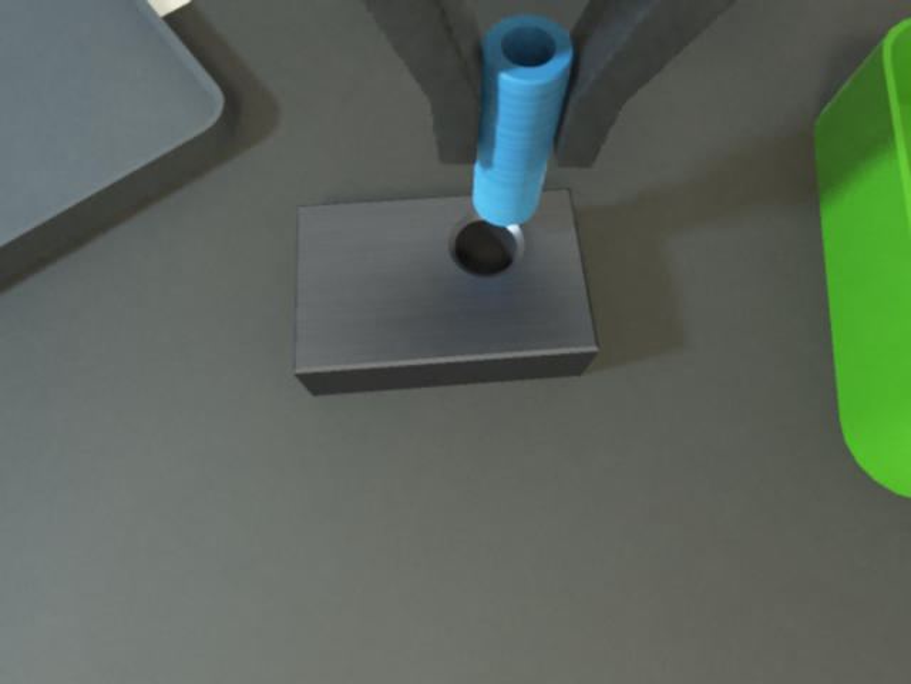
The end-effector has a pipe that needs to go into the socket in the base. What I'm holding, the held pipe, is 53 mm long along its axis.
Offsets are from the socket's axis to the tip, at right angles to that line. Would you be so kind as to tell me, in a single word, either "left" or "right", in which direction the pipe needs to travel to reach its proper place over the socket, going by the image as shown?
left

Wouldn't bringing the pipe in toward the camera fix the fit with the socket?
Yes

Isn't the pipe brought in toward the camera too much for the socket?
No
